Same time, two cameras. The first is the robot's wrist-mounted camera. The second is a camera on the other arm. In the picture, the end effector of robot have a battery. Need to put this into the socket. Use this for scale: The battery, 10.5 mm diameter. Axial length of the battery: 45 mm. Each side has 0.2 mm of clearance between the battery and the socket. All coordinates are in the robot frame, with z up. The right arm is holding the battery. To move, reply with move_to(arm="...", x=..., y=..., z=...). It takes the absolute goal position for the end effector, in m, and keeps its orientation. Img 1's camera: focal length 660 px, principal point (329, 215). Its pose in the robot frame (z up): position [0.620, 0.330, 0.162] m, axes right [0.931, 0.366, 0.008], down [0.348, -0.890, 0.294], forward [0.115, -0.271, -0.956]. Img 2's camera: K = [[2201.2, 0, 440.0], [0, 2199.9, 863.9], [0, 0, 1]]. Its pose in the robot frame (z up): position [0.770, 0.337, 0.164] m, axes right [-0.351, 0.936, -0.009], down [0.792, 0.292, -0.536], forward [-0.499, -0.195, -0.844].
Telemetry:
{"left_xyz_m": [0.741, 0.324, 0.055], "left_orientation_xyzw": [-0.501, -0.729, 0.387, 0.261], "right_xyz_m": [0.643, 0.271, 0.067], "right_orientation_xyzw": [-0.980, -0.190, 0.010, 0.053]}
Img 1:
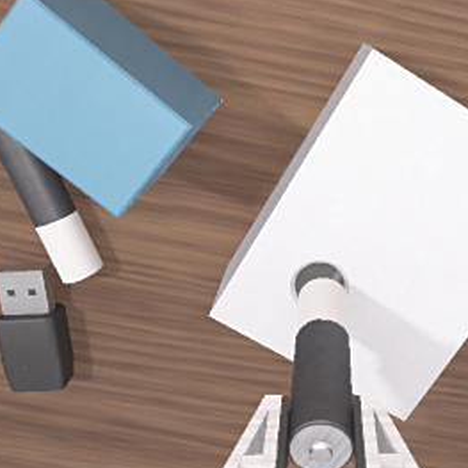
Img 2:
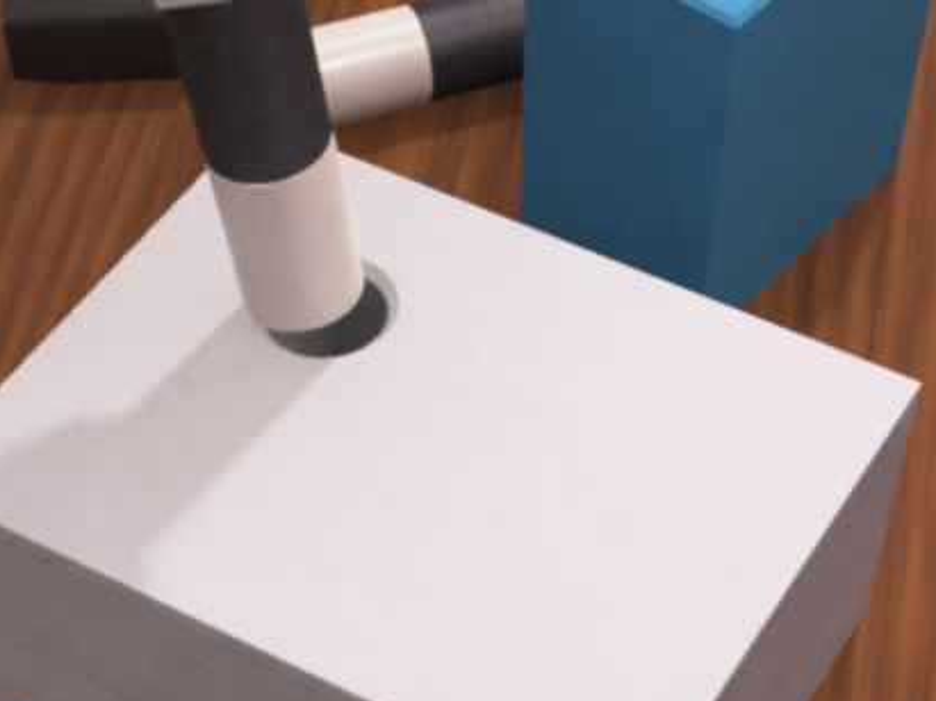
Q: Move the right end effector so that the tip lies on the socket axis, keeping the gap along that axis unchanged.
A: move_to(arm="right", x=0.642, y=0.272, z=0.067)
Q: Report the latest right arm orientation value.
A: [-0.980, -0.190, 0.010, 0.053]
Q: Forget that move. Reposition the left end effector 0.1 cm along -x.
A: move_to(arm="left", x=0.740, y=0.324, z=0.055)
